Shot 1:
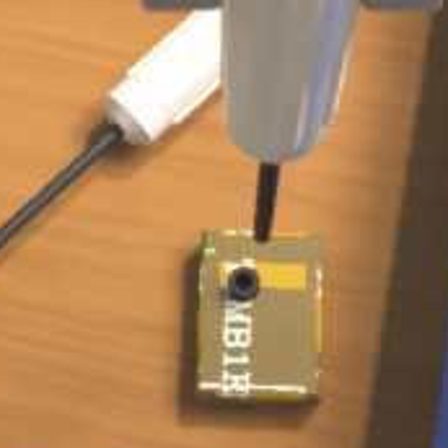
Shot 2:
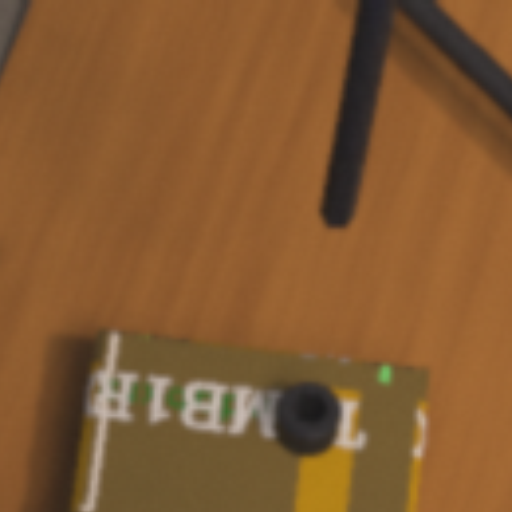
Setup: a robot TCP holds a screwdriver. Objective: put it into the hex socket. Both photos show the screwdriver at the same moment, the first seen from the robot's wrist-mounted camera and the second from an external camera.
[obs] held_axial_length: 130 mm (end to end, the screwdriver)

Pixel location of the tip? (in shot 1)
(261, 236)
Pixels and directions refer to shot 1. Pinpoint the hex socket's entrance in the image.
(244, 281)
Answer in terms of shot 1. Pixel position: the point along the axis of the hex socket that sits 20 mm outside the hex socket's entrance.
(246, 257)
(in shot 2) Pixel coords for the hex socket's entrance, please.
(310, 408)
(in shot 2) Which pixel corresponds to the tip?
(336, 216)
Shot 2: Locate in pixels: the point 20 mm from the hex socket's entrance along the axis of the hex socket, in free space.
(330, 306)
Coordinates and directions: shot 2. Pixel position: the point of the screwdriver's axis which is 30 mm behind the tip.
(373, 26)
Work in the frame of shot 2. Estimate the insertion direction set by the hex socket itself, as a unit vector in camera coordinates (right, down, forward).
[0.00, 0.37, 0.93]
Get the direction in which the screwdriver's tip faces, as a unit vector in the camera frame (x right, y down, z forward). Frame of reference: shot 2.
[0.00, 0.37, 0.93]
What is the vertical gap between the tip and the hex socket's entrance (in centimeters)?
3.97 cm
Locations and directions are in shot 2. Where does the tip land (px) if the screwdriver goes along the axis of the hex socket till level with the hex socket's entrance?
(296, 426)
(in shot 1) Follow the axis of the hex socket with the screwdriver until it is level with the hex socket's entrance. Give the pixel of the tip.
(255, 287)
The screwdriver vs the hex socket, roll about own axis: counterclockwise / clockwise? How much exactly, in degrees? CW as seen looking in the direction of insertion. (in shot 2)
Hard to tell from this view: probably between 23 degrees clockwise and 10 degrees counterclockwise. A closer look or another angle would help.
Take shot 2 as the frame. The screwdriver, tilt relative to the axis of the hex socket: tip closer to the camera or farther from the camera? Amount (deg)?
0 degrees
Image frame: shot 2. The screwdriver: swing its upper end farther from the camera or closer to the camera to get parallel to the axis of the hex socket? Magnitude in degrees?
0 degrees
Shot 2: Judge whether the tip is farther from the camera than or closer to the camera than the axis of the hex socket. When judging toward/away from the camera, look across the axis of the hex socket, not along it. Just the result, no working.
closer
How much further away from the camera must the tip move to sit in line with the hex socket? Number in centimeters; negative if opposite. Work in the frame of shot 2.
0.26
